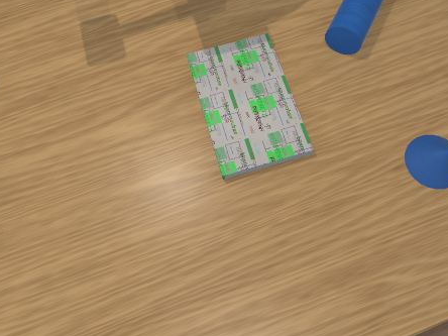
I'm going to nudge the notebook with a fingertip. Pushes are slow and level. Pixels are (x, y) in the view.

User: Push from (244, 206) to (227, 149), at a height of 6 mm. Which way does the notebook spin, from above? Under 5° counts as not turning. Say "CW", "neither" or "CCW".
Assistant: CW
